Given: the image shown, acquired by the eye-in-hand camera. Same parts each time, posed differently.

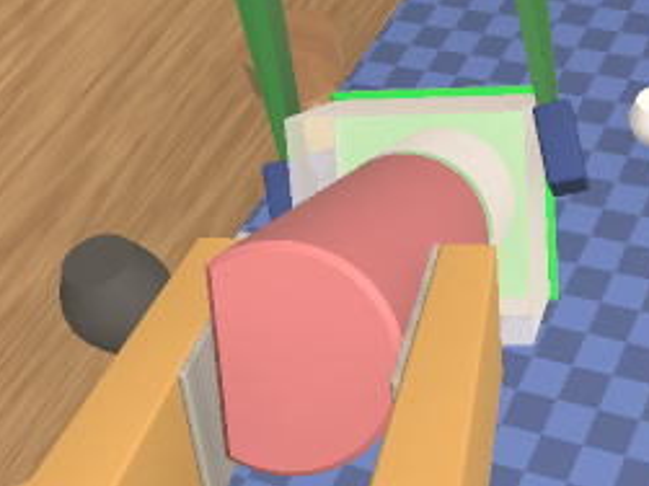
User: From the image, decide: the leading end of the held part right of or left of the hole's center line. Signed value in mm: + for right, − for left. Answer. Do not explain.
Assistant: -0.2
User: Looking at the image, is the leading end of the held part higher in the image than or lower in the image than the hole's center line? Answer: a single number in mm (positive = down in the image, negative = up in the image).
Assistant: -0.2
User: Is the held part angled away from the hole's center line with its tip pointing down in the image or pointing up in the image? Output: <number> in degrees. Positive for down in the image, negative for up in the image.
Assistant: 0
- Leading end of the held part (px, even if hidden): [407, 234]
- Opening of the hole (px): [410, 233]

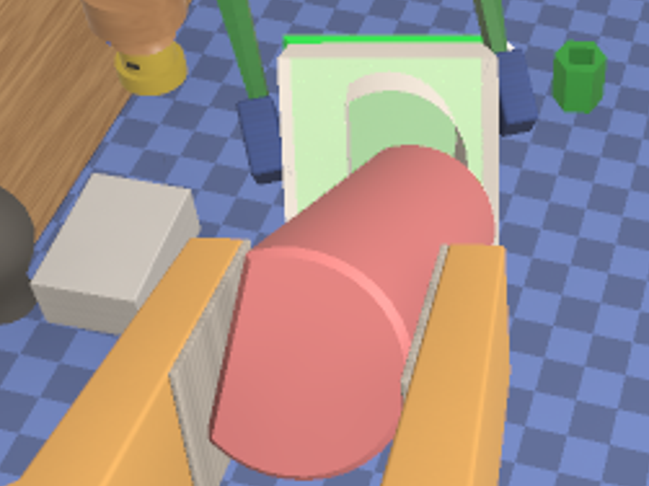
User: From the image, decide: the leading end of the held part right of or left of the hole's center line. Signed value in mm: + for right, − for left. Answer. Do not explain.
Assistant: 3.3
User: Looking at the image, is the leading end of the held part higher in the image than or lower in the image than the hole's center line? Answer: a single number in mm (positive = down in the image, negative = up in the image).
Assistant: 6.0
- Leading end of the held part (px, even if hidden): [413, 225]
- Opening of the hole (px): [392, 166]

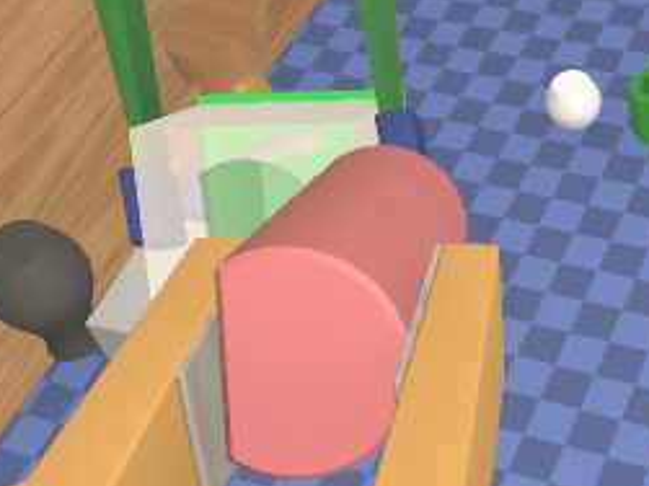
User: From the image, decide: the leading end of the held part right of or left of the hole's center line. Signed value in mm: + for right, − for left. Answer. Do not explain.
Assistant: 29.3
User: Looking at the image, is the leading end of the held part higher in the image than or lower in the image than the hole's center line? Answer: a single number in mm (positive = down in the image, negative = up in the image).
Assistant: -5.5
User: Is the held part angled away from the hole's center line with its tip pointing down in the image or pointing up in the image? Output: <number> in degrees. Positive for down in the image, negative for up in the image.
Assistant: 0
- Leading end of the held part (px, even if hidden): [385, 225]
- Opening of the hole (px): [251, 237]

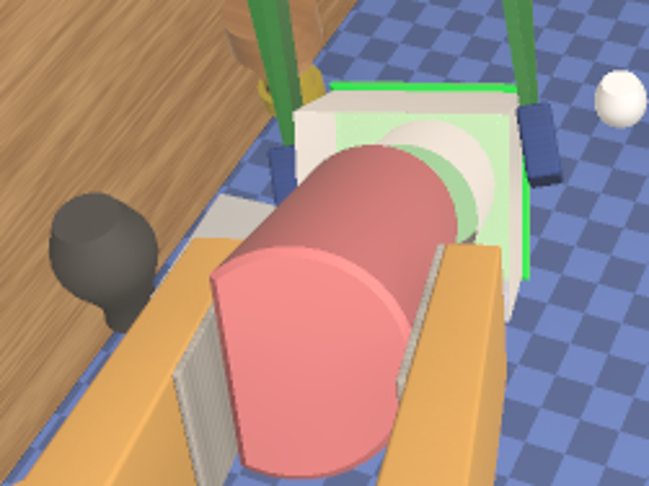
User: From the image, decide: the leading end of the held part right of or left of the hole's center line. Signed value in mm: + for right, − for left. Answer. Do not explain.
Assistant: -0.4
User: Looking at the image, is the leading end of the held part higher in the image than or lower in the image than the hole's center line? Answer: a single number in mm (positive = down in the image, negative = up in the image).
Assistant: -4.9
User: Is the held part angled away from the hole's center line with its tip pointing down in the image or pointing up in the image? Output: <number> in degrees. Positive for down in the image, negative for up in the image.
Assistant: 0
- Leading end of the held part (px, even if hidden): [375, 225]
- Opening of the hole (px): [403, 218]

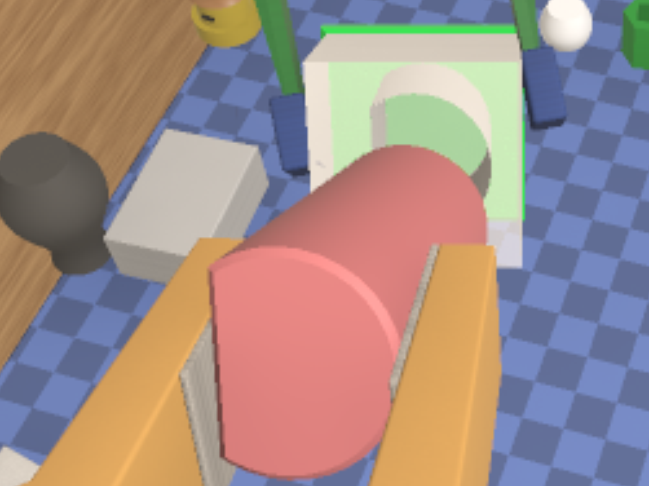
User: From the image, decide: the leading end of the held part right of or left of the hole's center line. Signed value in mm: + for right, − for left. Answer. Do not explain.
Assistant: -0.1
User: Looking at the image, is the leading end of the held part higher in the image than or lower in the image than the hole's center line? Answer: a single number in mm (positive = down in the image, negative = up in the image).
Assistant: 2.9
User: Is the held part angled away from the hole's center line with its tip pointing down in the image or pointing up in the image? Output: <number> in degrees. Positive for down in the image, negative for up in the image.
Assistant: 4
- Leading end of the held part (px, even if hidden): [406, 225]
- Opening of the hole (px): [416, 167]

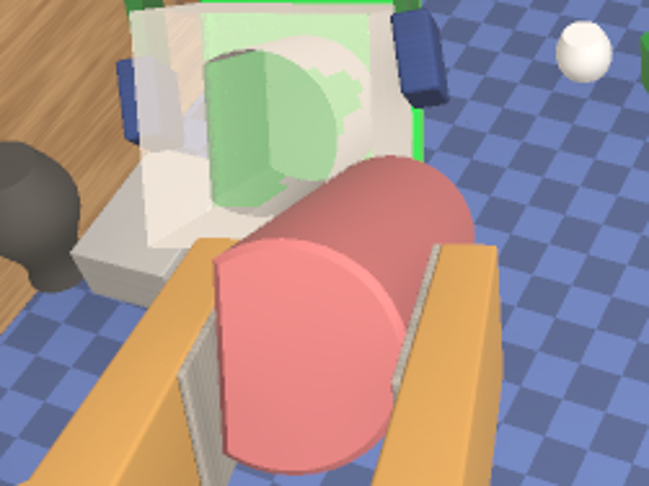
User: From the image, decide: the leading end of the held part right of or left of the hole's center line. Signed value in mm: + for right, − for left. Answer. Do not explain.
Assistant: 26.0
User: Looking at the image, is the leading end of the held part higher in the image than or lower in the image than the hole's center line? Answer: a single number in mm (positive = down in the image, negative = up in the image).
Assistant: 18.4
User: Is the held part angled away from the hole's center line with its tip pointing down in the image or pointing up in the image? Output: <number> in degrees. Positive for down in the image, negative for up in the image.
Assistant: 2
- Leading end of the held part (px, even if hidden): [393, 236]
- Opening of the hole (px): [254, 134]

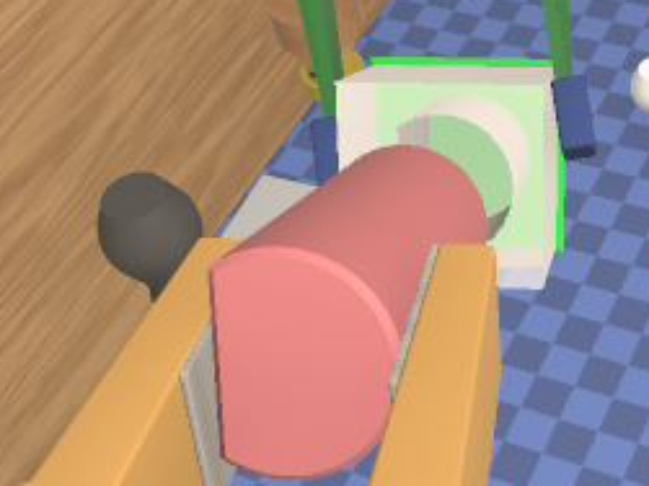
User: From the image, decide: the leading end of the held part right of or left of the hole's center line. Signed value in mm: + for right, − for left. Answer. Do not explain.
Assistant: 0.0
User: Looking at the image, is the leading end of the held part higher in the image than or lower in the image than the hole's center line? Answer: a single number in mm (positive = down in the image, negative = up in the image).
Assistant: 0.0
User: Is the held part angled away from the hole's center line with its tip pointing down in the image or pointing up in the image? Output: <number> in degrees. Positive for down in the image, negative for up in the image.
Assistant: 0
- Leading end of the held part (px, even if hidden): [406, 225]
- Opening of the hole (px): [440, 187]

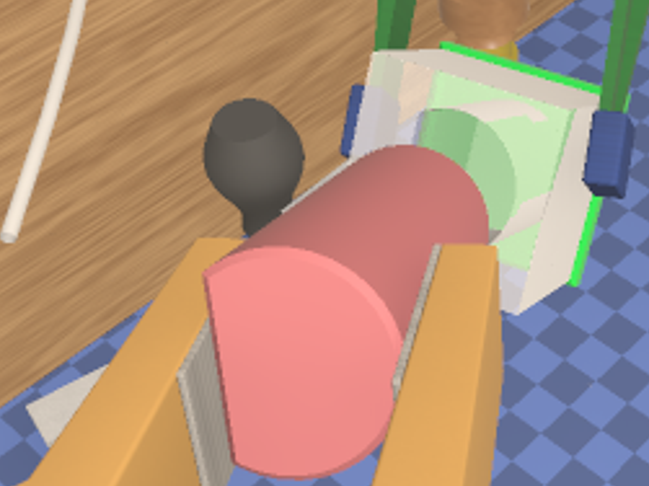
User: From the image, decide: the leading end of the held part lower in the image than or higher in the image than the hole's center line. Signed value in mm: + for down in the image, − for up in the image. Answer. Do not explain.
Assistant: 5.5
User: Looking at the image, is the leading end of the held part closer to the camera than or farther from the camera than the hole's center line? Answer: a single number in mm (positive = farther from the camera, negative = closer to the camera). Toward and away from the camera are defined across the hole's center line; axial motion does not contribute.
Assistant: -2.9
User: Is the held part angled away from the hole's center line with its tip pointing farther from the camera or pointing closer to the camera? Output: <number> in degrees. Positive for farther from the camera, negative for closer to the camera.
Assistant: 11
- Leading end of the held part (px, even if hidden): [408, 225]
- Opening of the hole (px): [444, 183]
